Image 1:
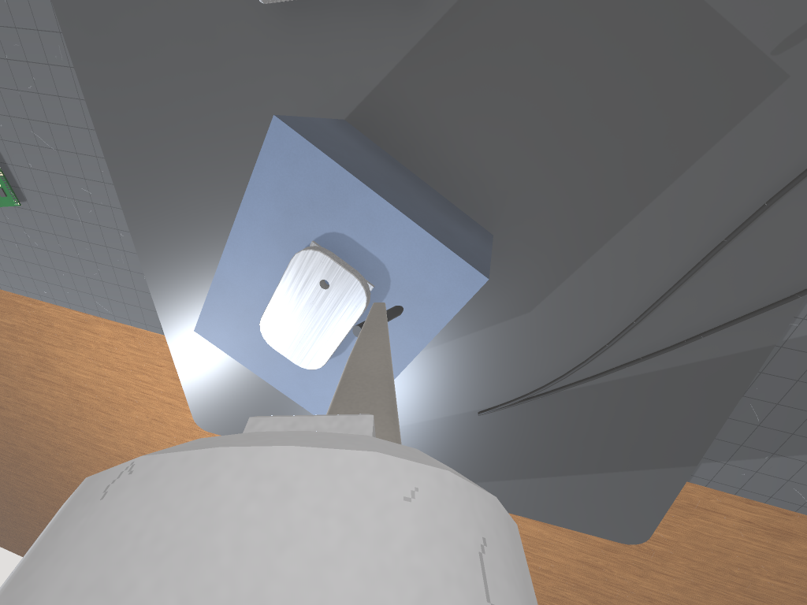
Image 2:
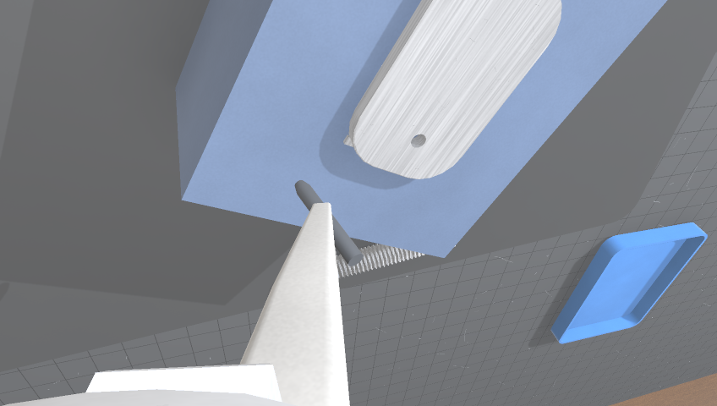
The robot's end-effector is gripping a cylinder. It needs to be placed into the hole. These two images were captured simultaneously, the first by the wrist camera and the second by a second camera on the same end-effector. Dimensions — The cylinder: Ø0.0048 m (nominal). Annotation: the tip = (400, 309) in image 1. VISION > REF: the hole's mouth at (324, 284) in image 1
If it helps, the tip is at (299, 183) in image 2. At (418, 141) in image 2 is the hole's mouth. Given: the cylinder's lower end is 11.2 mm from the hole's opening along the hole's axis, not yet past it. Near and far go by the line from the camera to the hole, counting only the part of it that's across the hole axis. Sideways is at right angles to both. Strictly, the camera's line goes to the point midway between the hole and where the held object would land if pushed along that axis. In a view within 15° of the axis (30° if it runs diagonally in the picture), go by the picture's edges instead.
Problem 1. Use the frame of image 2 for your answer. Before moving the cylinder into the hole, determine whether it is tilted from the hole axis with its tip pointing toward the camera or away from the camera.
Toward

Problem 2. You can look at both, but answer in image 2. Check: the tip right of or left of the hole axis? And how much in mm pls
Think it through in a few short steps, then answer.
Tip at (299, 183), hole at (418, 141)
Gap along the axis ≈ 11.2 mm
Pushed straight in, it lands at (292, 162)
Its miss has a component of 122.5 px left
Scale that way ≈ 3.04 px/mm
Offset = 122.5 / 3.04 = 40.3 mm
=> Left, 40.3 mm

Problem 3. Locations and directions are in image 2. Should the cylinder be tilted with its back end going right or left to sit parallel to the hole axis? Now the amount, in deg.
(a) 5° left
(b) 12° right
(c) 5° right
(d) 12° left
d

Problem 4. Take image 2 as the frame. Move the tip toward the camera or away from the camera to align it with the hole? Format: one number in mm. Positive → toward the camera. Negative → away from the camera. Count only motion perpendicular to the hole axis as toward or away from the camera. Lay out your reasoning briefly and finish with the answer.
Image 2: tip at (299, 183), hole at (418, 141)
Image 1: tip at (400, 309), hole at (324, 284)
Let g be the gap along the axis, d the offset away from image 2's camera, and s the offset to the right in image 2
s ≈ -40.3 mm
In image 2 it looks -9.5 mm out along the axis: 0.67 g + 0.73 d + 0.13 s = -9.5
In image 1 it looks -18.1 mm out along the axis: 0.59 g - 0.31 d + 0.74 s = -18.1
Solving: g = 11.3 mm, d = -16.2 mm
=> -16.2
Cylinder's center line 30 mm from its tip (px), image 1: (360, 329)
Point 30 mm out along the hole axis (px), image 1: (293, 311)
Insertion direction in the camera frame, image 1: [0.25, -0.44, 0.86]
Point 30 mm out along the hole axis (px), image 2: (456, 197)
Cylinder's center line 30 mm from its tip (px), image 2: (352, 254)
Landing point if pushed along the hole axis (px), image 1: (406, 298)
